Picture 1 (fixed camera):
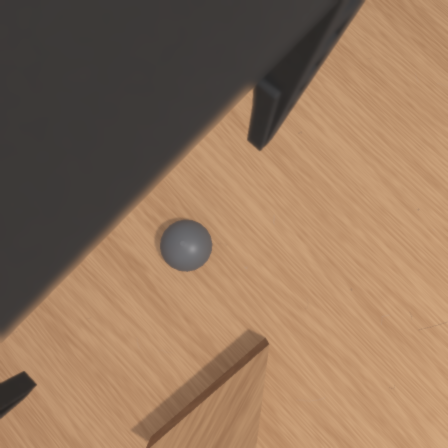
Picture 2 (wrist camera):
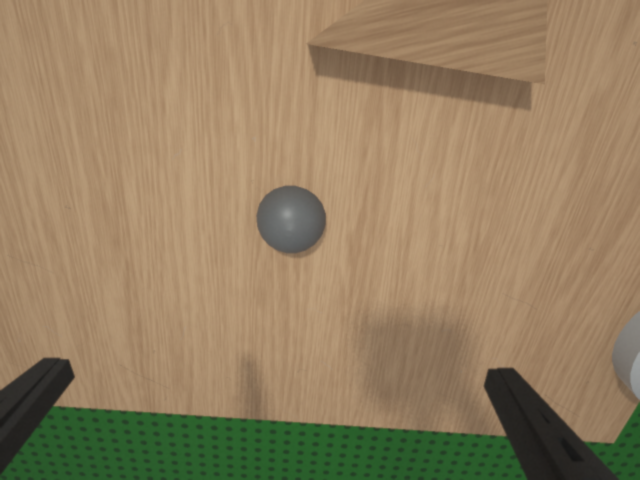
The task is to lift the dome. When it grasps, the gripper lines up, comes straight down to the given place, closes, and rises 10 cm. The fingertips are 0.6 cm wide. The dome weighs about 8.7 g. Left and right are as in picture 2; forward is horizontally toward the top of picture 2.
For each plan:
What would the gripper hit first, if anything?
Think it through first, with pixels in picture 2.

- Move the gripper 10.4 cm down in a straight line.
Path of the gripper's tip: (278, 371) to (301, 214)
Height above the table: 12.3 cm to 1.9 cm
Nothing is in the way.
Answer: Nothing
